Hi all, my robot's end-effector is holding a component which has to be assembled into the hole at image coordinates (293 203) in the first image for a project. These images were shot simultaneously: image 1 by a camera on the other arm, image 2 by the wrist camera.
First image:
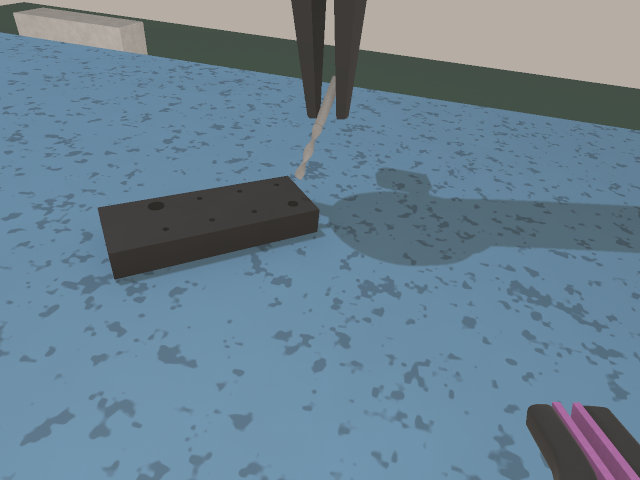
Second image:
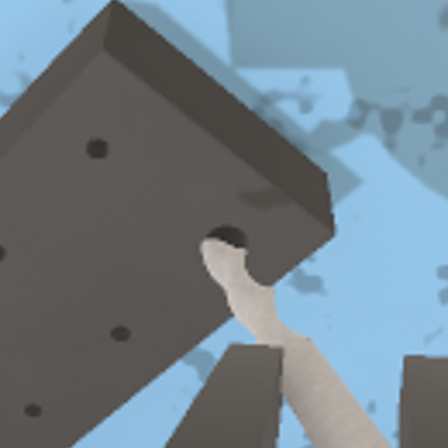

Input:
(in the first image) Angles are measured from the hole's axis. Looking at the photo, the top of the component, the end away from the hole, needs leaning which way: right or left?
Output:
left
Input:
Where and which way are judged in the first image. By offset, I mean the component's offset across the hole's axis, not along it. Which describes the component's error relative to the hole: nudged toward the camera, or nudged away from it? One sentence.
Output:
It's nudged away from the camera.
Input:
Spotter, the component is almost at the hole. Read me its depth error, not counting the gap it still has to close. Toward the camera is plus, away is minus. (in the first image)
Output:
-10 mm
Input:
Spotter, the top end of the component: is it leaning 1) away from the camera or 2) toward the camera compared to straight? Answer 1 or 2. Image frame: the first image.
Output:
1
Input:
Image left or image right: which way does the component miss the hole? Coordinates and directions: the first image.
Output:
Image right
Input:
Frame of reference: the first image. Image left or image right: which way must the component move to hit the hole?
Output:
Image left
